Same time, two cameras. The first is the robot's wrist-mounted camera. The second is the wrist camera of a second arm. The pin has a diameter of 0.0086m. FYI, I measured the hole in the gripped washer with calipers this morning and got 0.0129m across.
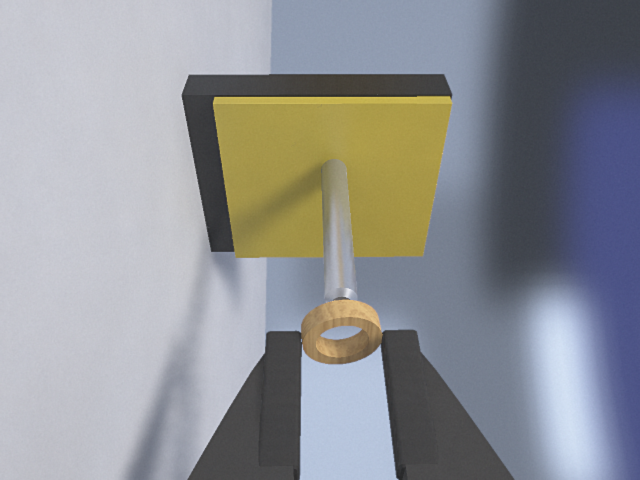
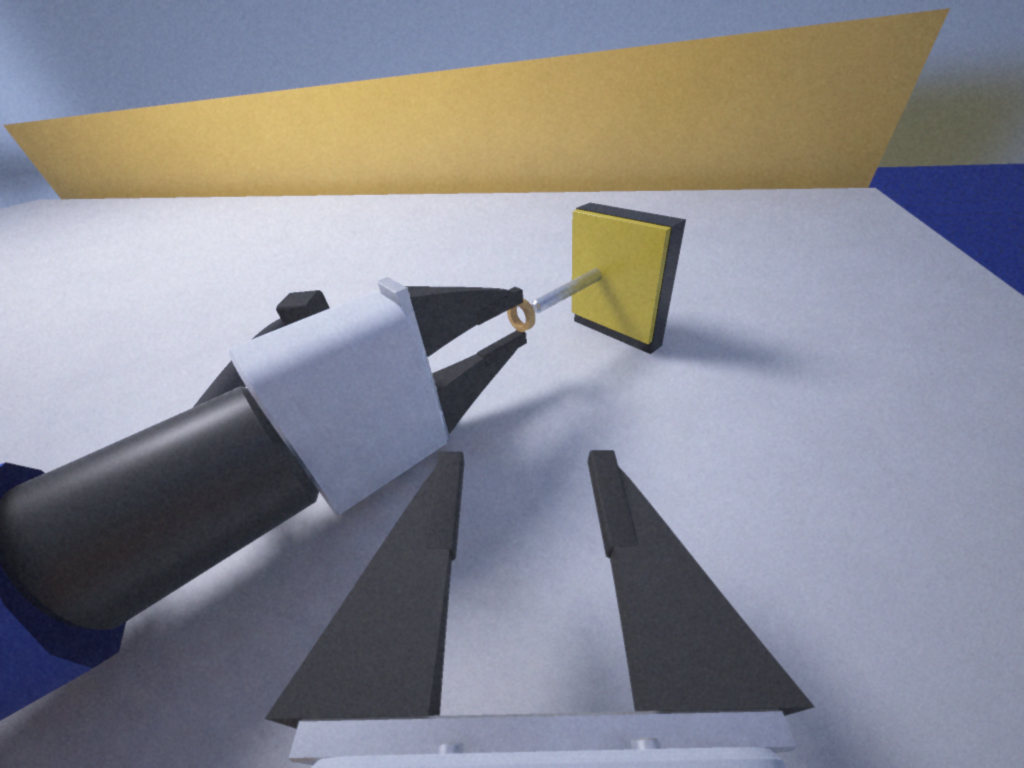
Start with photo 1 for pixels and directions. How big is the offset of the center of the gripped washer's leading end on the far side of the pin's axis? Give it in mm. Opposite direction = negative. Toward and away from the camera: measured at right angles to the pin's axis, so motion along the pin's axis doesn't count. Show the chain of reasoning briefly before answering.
Photo 1: leading end at [339, 324], pin at [341, 303]
Photo 2: leading end at [524, 313], pin at [534, 308]
Let g be the gap along the axis, d the offset away from photo 1's camera, and s the offset to the right in photo 1
s ≈ -0.7 mm
In photo 1 it looks 5.0 mm out along the axis: 0.77 g + 0.64 d = 5.0
In photo 2 it looks 6.5 mm out along the axis: 0.8 g - 0.5 d - 0.32 s = 6.5
Solving: g = 7.3 mm, d = -0.9 mm
Answer: -0.9

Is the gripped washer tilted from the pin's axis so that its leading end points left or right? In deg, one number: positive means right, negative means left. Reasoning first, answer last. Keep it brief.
Leading end at [339, 324]
10 mm back along its center line: [345, 358]
If it were straight, that would be at [341, 358]
The difference has a component of 3.6 px right
At about 4.26 px/mm, that's 3.6 / 4.26 = 0.8 mm
Its rear end leans asin(0.8 / 10) = 5° that way, so its leading end points left
Answer: -5

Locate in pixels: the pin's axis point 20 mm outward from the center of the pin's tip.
[345, 369]

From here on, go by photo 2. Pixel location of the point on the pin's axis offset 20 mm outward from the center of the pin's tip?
[509, 321]

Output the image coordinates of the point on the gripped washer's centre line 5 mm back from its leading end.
[518, 316]

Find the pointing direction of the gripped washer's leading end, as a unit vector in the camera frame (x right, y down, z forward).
[0.74, -0.42, 0.53]

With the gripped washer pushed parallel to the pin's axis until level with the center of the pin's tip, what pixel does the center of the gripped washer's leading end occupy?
[533, 308]

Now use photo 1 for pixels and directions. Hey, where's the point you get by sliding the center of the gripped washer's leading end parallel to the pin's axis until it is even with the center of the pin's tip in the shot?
[338, 301]

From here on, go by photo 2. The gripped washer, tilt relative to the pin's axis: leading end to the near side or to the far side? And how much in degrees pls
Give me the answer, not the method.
4 degrees to the far side

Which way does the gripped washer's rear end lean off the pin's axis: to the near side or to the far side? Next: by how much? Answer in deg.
4 degrees to the near side
